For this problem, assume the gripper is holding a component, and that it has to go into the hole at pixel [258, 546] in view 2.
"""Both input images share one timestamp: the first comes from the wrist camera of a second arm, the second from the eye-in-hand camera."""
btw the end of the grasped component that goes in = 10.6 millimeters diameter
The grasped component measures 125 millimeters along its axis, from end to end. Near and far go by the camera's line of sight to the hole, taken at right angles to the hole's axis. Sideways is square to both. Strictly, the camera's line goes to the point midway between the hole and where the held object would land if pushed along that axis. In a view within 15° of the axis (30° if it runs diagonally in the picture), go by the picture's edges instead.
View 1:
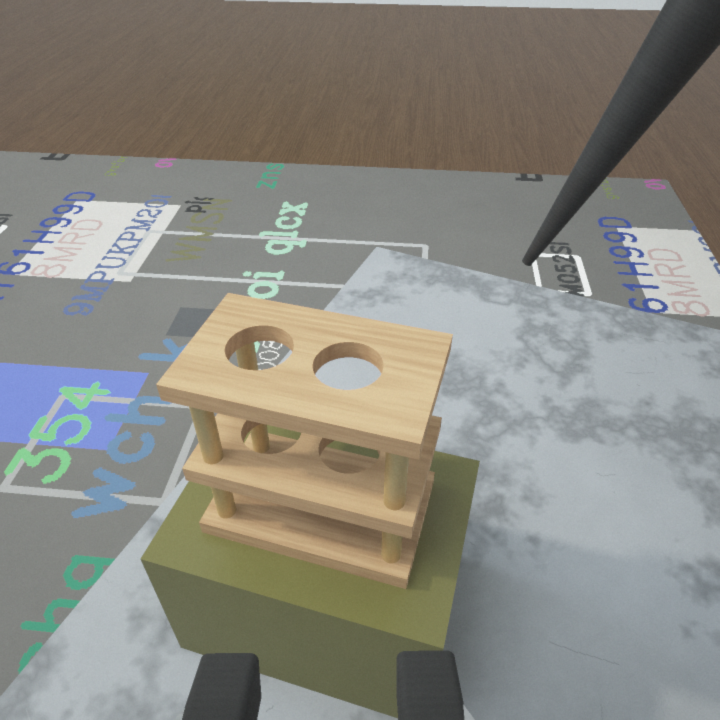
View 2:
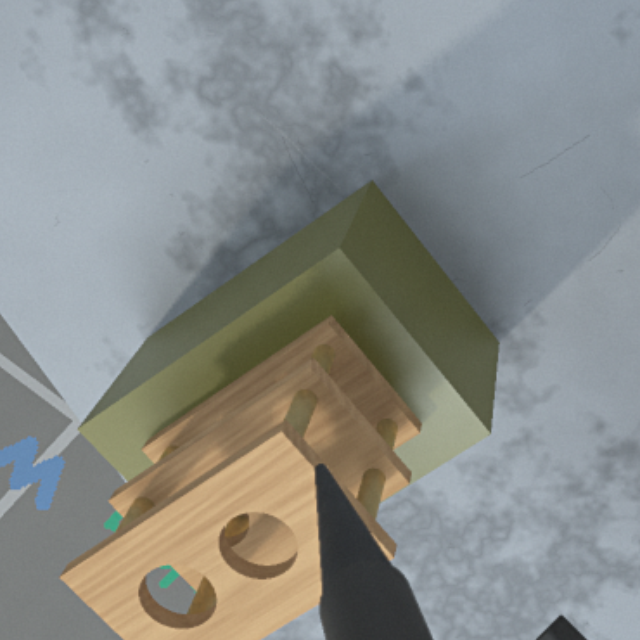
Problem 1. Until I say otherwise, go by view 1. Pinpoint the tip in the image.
(526, 262)
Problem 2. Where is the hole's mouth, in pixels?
(348, 364)
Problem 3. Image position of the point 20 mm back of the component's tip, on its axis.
(585, 177)
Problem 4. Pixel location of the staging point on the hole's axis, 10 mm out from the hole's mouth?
(347, 329)
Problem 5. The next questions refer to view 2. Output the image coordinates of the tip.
(320, 469)
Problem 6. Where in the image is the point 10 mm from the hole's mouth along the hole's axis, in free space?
(246, 576)
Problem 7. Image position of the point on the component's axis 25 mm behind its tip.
(339, 524)
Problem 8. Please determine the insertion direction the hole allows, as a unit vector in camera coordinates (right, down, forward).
[-0.01, -0.39, 0.92]
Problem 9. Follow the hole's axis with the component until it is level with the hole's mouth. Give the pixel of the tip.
(342, 405)
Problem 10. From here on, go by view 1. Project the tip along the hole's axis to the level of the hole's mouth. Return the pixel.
(507, 351)
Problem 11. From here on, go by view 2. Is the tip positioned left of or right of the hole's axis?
Right
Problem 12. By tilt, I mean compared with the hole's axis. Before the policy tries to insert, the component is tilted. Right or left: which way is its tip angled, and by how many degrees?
Left, 12 degrees
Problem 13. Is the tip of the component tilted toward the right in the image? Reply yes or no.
no
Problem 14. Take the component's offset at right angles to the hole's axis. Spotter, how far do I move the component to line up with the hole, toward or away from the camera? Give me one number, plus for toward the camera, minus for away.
-35.4 mm
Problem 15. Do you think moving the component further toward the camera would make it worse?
Yes
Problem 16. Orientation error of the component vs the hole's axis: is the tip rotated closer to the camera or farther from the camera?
Farther
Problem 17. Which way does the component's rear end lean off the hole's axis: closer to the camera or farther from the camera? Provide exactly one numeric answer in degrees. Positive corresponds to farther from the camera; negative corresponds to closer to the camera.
-16
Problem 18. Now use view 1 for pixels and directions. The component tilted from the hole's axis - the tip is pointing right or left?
Left
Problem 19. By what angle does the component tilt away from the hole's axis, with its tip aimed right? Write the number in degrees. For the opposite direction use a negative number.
-19
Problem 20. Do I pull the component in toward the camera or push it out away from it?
Pull it in toward the camera, 9.8 mm.
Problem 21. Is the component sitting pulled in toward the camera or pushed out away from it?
Pushed out away from the camera, 9.8 mm.
